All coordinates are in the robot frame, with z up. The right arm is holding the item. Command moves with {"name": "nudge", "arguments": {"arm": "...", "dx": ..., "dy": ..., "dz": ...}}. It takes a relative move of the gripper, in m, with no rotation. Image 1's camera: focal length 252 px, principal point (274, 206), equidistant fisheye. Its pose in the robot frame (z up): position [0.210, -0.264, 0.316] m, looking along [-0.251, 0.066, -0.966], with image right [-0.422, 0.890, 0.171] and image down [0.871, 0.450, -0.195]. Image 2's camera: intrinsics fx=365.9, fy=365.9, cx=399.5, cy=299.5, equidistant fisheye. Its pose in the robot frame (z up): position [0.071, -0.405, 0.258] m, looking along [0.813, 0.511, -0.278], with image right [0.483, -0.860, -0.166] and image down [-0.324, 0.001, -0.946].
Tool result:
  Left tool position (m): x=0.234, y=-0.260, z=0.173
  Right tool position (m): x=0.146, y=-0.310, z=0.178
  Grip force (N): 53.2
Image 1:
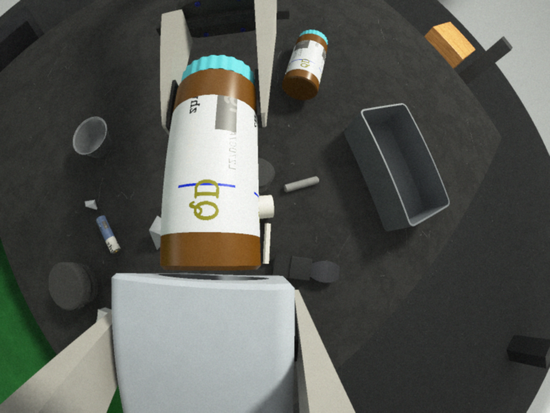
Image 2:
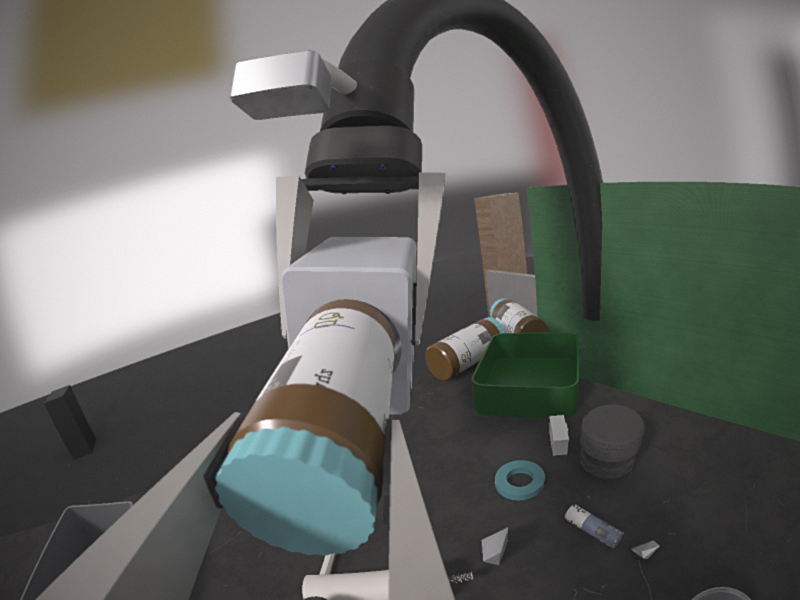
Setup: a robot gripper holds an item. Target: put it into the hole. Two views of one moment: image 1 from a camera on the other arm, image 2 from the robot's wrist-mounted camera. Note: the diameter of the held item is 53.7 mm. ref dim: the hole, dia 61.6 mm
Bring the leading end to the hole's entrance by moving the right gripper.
{"name": "nudge", "arguments": {"arm": "right", "dx": 0.003, "dy": 0.003, "dz": -0.006}}
